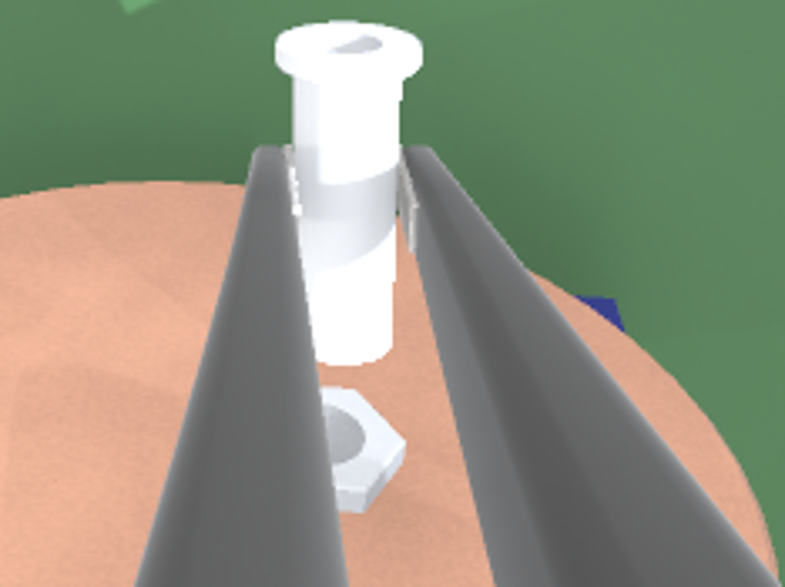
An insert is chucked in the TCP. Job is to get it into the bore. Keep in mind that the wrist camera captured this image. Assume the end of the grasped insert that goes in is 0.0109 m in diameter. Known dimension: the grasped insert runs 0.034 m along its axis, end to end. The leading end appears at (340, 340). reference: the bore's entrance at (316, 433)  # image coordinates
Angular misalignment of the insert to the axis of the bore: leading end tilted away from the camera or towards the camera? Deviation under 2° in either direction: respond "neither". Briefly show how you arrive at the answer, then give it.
Leading end at (340, 340)
30 mm back along its center line: (347, 76)
If it were straight, that would be at (375, 99)
The difference has a component of 23.6 px away from the camera
At about 4.72 px/mm, that's 23.6 / 4.72 = 5.0 mm
Its back end leans asin(5.0 / 30) = 10° that way, so its leading end points towards the camera
Final answer: Towards
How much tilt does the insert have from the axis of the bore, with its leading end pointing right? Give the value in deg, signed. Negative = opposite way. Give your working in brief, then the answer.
Leading end at (340, 340)
30 mm back along its center line: (347, 76)
If it were straight, that would be at (375, 99)
The difference has a component of 31.6 px left
At about 9.91 px/mm, that's 31.6 / 9.91 = 3.2 mm
Its back end leans asin(3.2 / 30) = 6° that way, so its leading end points right
Final answer: 6
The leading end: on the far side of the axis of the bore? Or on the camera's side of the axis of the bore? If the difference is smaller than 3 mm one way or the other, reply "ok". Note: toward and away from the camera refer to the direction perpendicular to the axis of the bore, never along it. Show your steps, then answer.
Leading end at (340, 340), bore at (316, 433)
Gap along the axis ≈ 17.6 mm
Pushed straight in, it lands at (321, 467)
Its miss has a component of 33.0 px towards the camera
Scale that way ≈ 5.69 px/mm
Offset = 33.0 / 5.69 = 5.8 mm
Final answer: Camera's side
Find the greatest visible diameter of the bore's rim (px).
98 px
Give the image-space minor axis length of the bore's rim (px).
62 px
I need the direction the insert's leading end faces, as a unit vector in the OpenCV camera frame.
[0.00, 0.95, 0.32]
